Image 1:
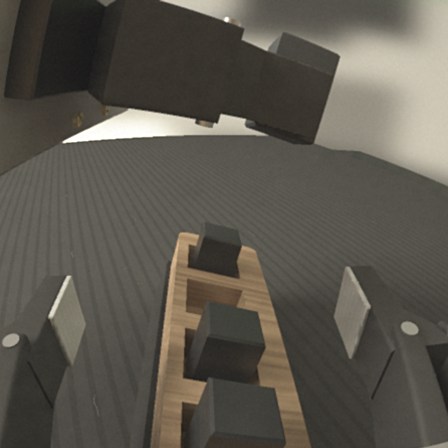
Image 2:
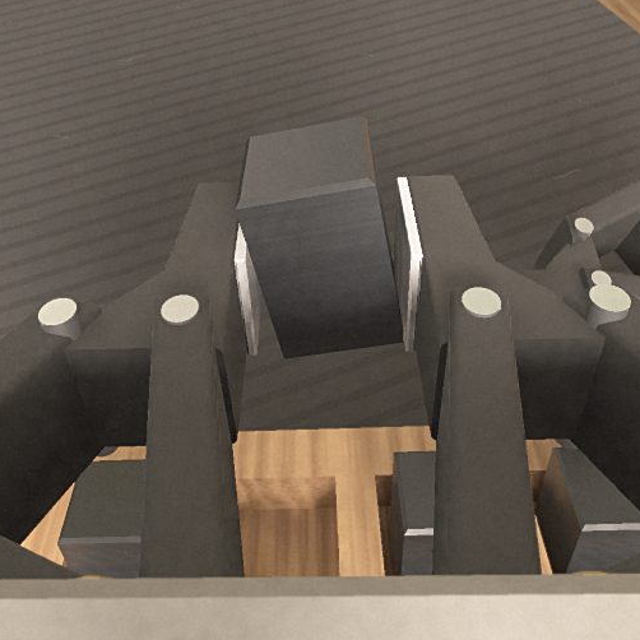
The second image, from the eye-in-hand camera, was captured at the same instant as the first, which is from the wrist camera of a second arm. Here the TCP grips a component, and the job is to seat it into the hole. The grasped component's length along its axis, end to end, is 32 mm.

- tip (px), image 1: [276, 135]
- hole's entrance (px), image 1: [216, 300]
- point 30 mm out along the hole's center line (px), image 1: [236, 240]
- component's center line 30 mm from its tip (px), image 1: [301, 53]
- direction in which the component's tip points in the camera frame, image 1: [-0.28, 0.90, 0.32]
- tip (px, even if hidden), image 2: [342, 311]
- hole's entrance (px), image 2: [280, 531]
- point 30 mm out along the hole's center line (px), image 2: [271, 459]
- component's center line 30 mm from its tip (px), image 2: [306, 166]
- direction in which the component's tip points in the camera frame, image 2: [0.21, 0.82, 0.52]
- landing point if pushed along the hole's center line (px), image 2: [346, 536]
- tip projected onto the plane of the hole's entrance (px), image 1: [214, 320]
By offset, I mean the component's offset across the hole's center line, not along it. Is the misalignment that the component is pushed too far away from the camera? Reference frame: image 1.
No
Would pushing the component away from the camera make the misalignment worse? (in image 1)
No
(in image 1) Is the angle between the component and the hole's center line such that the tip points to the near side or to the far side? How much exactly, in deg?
near side, 10°
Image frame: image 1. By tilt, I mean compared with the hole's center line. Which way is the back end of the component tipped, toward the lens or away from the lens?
Away from the lens
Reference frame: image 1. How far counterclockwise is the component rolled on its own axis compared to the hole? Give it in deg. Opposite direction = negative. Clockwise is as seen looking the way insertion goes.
-1
